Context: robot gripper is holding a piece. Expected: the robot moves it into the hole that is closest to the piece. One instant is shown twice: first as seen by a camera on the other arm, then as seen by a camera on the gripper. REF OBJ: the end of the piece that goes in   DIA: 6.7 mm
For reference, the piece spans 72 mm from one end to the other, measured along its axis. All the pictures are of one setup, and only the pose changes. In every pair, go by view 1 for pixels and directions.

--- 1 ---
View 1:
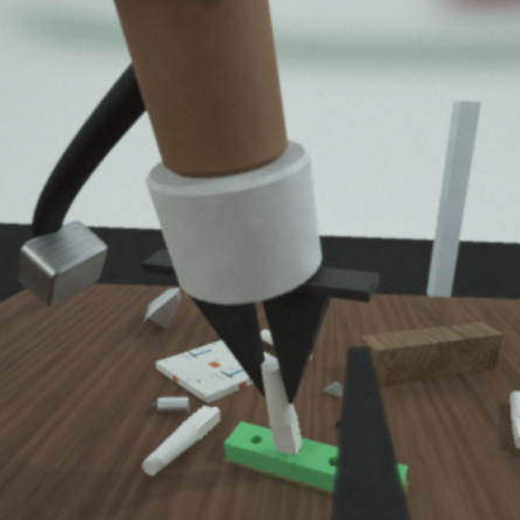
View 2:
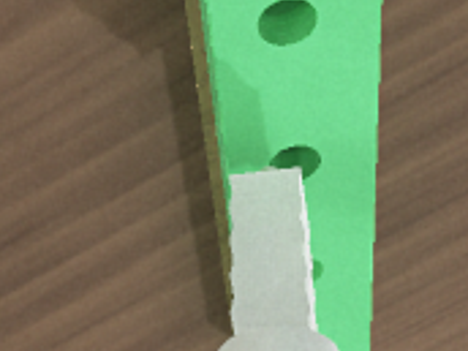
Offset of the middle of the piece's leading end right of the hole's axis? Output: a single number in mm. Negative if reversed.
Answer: -2.4
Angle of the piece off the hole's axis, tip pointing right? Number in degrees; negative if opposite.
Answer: 6
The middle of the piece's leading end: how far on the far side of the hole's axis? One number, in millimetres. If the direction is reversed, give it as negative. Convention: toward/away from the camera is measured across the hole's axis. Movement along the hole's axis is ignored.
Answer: -3.3
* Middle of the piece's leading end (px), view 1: (290, 452)
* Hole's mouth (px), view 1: (294, 450)
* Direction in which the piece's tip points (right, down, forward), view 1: [0.10, 0.80, 0.60]

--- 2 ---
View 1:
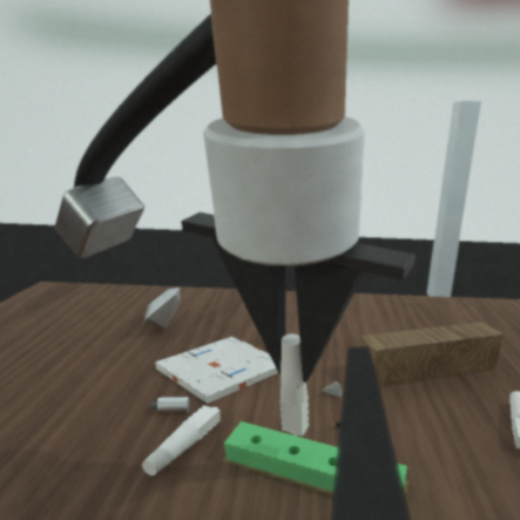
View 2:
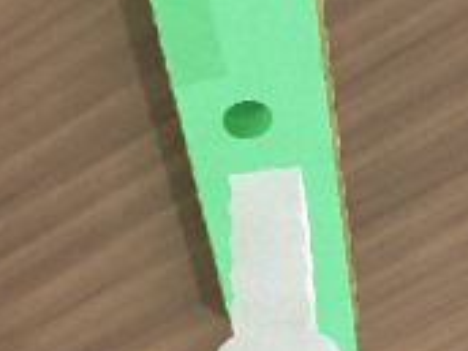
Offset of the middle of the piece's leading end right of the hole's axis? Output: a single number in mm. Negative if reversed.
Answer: 1.3
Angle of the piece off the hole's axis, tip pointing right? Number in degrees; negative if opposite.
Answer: 0
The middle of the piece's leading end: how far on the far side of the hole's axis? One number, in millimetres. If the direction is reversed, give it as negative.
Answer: 1.6
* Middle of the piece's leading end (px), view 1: (295, 434)
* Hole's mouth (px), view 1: (294, 450)
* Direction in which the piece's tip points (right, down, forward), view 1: [0.00, 0.82, 0.57]

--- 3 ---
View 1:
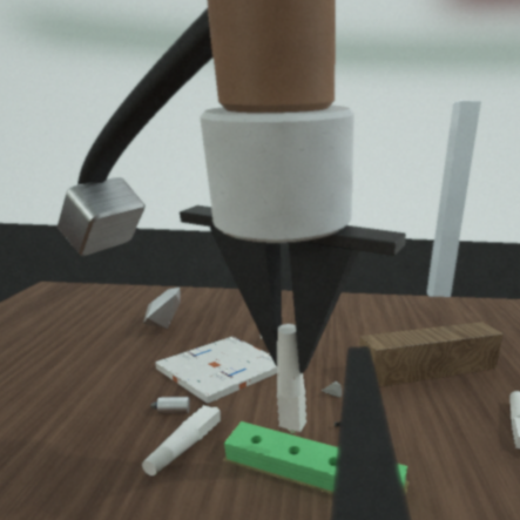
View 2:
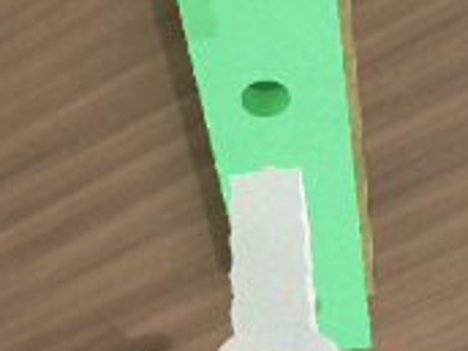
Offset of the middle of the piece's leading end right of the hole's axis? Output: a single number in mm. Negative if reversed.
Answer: 0.0
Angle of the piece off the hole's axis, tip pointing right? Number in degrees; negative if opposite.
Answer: 0
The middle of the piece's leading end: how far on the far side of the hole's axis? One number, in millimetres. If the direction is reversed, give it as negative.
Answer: 0.0
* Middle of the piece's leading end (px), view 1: (293, 431)
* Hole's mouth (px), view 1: (294, 450)
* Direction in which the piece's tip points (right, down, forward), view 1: [0.01, 0.87, 0.50]

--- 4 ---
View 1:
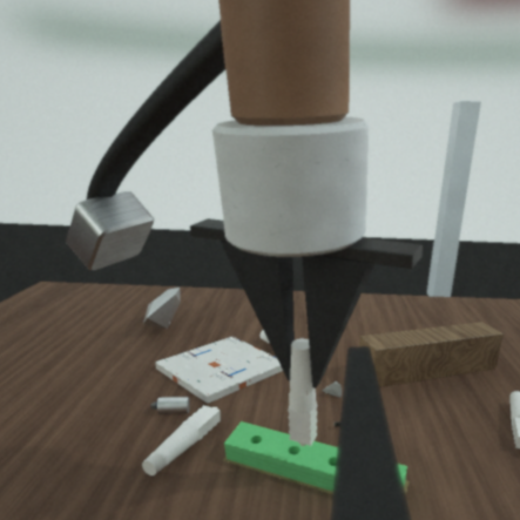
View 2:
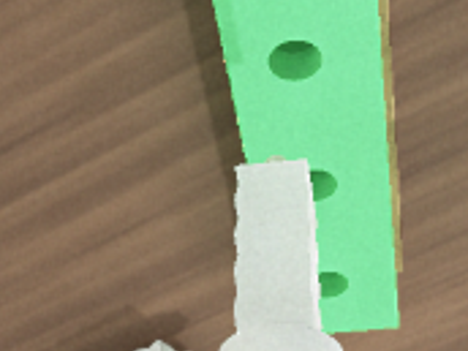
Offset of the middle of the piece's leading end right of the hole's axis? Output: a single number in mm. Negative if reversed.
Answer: 5.8
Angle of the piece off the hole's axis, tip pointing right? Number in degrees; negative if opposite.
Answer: -1
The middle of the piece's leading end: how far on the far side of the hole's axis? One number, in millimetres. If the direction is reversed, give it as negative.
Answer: -7.1
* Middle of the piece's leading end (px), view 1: (303, 444)
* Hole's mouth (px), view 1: (294, 450)
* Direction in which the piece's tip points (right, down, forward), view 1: [-0.01, 0.85, 0.52]
